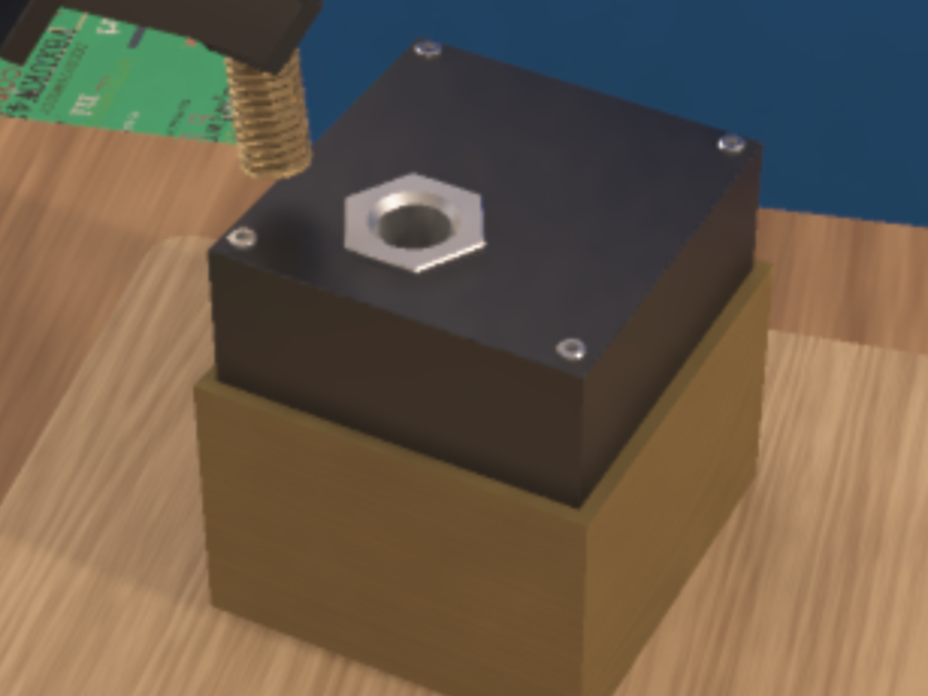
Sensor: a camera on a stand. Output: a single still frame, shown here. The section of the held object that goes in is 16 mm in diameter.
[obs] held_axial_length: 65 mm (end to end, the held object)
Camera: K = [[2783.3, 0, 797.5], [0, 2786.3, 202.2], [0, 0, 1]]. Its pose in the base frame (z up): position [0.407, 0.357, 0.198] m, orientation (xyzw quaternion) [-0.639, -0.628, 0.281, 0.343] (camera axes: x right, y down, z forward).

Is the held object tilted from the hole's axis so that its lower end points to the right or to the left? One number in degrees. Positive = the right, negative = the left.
4.3
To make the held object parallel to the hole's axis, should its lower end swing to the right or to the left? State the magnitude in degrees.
4.3° left
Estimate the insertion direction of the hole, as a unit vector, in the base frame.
[0.00, 0.00, -1.00]
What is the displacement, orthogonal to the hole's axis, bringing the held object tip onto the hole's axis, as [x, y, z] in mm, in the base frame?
[8.8, 29.9, 0.0]
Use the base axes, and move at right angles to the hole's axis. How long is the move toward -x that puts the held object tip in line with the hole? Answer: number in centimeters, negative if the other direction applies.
-0.9
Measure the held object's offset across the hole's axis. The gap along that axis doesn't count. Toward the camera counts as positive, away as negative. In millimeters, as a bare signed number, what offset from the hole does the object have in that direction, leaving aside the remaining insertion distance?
-12
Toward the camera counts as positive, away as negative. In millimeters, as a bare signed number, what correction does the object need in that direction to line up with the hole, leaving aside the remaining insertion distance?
12
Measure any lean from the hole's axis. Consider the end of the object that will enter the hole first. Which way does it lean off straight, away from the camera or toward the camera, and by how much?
Toward the camera, 8.0°
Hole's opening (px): x=414, y=220
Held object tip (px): x=276, y=163
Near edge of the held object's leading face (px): x=275, y=179
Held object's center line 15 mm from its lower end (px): x=267, y=101
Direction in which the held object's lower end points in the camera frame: [0.02, 0.86, 0.50]
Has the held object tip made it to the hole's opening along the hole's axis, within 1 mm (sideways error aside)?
No
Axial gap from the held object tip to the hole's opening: 0.8 cm
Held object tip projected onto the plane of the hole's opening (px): x=277, y=191
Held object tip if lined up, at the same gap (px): x=413, y=191
